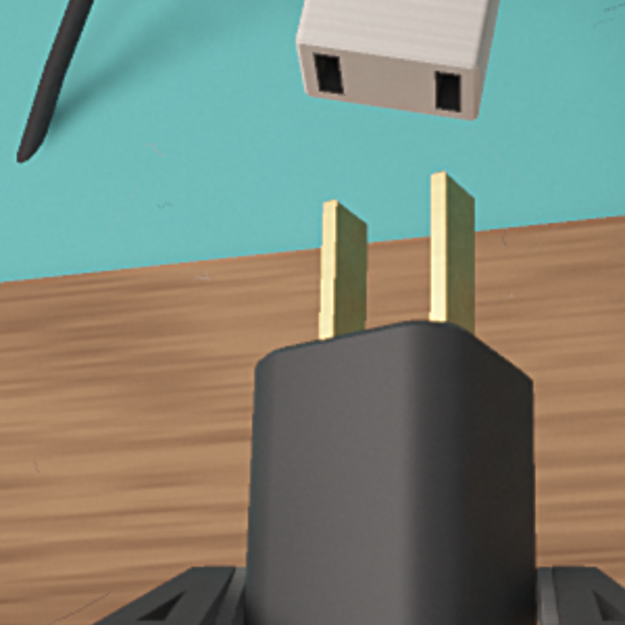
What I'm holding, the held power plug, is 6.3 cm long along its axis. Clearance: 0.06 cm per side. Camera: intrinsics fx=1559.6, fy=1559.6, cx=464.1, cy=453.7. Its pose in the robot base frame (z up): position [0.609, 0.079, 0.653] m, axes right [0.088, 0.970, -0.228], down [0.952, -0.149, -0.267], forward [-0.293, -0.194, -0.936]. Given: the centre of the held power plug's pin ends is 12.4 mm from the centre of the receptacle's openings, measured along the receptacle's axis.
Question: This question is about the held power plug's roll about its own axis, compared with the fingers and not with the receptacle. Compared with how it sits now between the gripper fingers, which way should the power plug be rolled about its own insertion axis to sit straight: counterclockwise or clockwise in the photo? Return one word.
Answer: clockwise
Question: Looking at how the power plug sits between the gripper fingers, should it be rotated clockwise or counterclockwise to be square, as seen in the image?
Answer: Clockwise
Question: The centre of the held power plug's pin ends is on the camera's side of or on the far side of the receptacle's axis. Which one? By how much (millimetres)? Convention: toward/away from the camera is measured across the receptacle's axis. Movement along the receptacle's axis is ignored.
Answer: 0 mm
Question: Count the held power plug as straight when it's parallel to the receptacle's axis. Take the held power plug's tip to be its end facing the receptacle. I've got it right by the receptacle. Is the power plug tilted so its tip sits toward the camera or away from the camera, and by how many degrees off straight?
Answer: Tip away from the camera, 1.7°
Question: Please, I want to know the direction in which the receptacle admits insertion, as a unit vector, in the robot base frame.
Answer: [-0.97, 0.24, -0.07]
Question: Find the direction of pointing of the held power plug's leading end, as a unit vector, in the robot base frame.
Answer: [-1.00, 0.08, -0.04]
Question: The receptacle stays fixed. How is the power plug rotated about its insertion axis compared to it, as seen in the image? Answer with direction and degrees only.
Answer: counterclockwise 28.0 degrees
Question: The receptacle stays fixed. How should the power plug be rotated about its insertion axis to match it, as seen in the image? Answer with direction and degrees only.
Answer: clockwise 28.0 degrees
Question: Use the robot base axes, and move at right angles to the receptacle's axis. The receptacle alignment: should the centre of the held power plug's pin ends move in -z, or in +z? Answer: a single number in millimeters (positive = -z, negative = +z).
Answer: -2
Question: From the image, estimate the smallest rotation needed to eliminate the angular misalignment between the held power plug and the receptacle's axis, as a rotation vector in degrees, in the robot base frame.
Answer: [0, -2, -9]
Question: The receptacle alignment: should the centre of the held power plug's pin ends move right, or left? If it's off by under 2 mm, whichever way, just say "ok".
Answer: left
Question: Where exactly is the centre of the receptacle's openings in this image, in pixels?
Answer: [388, 83]
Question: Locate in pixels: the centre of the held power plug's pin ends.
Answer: [398, 197]
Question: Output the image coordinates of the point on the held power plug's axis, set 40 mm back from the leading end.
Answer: [393, 577]
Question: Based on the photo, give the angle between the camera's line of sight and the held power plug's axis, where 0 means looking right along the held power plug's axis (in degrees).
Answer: 62.4°
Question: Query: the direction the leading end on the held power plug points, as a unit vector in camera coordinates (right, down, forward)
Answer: [0.00, -0.95, 0.31]
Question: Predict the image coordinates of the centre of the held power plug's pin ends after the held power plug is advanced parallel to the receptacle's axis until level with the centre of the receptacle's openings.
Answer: [420, 92]
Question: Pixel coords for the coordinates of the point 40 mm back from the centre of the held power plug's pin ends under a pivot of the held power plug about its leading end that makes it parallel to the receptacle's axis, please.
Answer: [322, 572]
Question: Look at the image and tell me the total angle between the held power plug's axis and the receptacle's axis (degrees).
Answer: 9.7°
